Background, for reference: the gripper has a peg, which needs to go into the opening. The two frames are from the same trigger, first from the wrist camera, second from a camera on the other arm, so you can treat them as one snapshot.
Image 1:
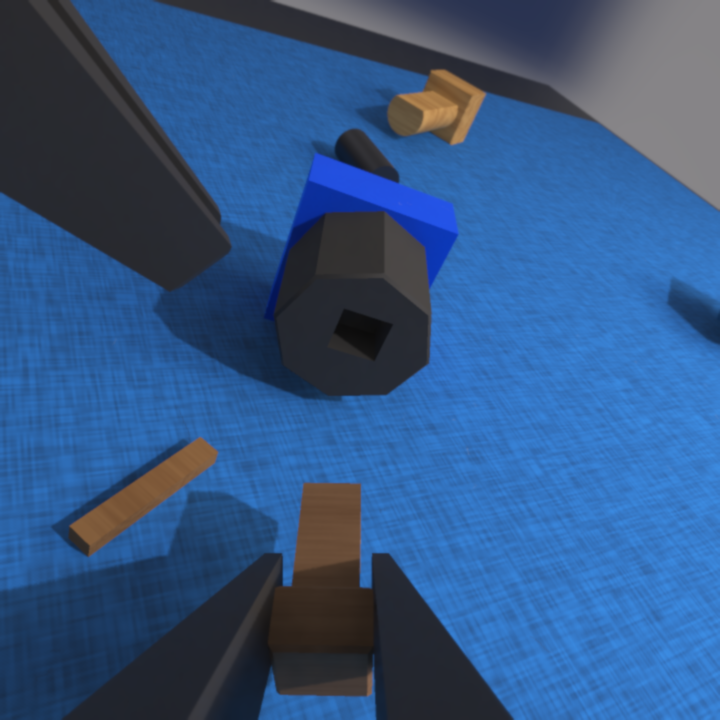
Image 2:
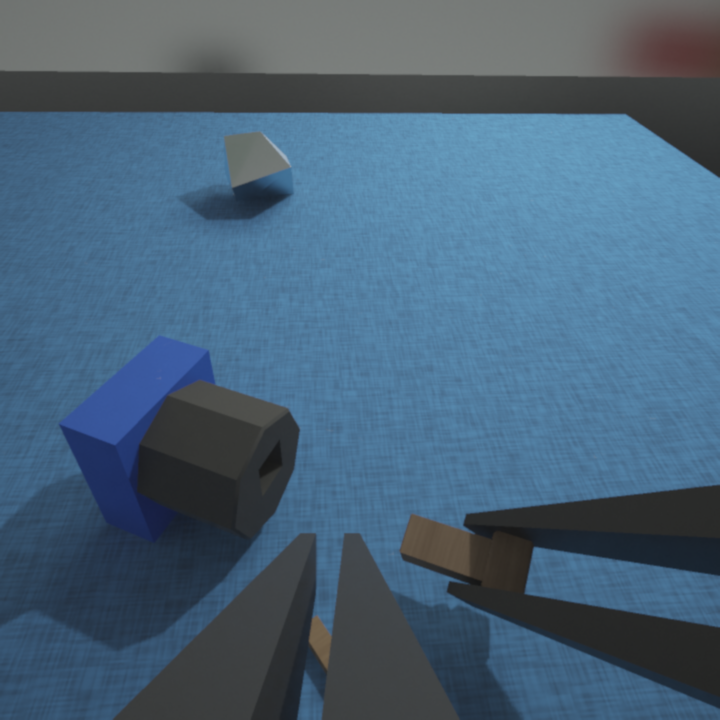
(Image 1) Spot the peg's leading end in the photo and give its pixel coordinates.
(333, 500)
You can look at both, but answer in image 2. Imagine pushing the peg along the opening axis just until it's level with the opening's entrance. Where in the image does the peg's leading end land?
(271, 487)
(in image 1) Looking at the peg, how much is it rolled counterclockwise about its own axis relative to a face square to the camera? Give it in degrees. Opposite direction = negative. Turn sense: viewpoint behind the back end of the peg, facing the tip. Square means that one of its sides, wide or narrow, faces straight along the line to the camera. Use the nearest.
3.9
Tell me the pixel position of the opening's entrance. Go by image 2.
(271, 467)
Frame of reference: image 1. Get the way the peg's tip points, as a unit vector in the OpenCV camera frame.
[0.02, -0.61, 0.79]
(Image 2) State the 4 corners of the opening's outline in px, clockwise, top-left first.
(279, 438), (282, 465), (262, 496), (258, 470)
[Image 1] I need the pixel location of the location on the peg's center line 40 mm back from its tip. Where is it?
(322, 661)
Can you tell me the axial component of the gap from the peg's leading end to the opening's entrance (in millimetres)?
55.5 mm
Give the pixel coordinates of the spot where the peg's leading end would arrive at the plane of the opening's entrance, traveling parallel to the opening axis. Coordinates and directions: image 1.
(344, 359)
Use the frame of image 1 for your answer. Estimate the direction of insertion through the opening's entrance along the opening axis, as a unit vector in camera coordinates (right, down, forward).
[0.03, -0.64, 0.77]
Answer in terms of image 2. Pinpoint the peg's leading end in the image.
(406, 536)
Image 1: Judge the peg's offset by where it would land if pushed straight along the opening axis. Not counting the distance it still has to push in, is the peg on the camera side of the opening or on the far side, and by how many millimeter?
On the far side, 10.1 mm.
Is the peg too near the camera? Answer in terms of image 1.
No
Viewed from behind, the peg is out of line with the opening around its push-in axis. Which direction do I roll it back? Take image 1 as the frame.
Clockwise
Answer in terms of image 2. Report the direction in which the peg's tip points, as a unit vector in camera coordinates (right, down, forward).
[-0.93, -0.23, 0.29]
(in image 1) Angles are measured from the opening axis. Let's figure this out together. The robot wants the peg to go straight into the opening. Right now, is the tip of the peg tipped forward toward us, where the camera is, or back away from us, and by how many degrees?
Back away from us, 2.0 degrees.
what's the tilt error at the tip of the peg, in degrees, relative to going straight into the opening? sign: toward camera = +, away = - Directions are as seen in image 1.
-2.0°
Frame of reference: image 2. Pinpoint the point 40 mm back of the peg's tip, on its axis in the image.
(517, 574)
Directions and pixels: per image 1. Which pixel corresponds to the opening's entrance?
(359, 335)
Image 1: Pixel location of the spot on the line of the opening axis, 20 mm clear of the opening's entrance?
(357, 378)
